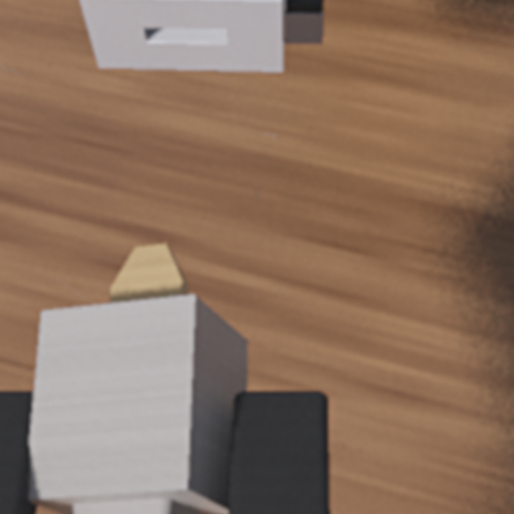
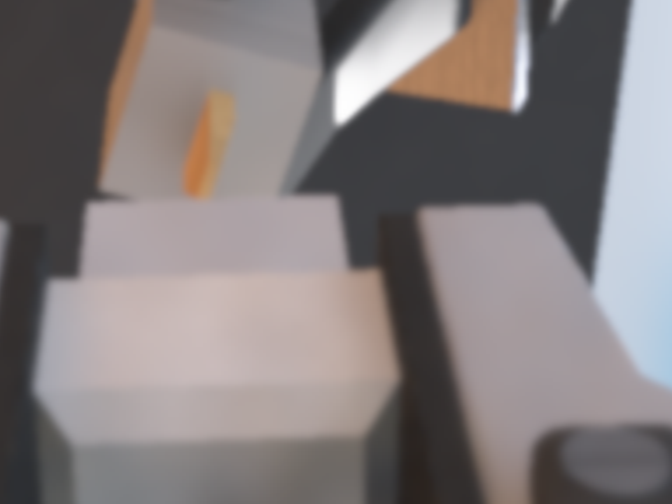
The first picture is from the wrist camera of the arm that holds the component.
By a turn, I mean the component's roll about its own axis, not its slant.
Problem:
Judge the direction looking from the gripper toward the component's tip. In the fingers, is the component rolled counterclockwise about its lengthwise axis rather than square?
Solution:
Yes
